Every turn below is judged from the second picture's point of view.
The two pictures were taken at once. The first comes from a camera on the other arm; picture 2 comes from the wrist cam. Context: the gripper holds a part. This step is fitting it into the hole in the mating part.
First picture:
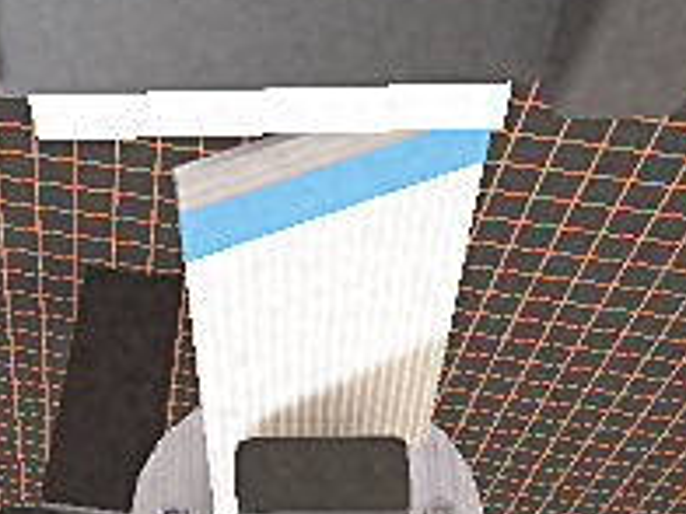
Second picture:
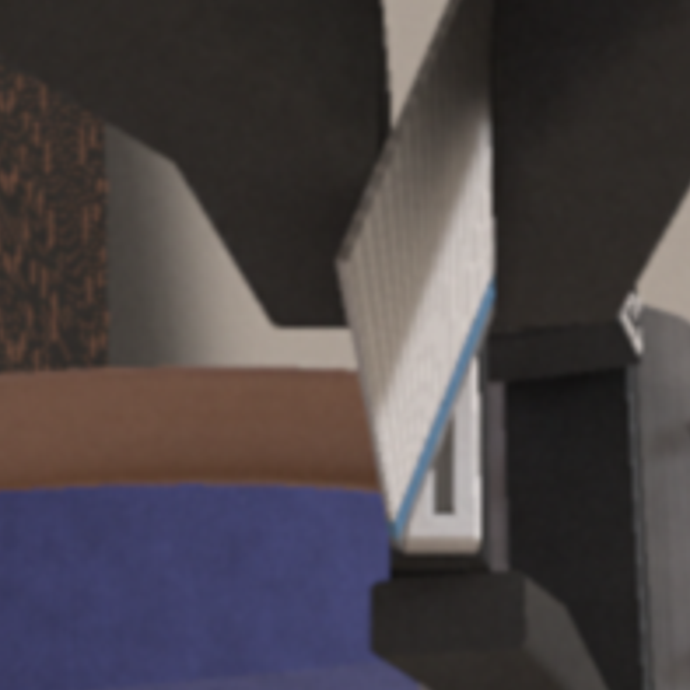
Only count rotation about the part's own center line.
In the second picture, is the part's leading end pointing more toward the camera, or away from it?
away
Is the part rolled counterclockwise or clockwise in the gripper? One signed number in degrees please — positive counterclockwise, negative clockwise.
-21
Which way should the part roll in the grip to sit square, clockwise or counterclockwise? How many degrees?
21° counterclockwise
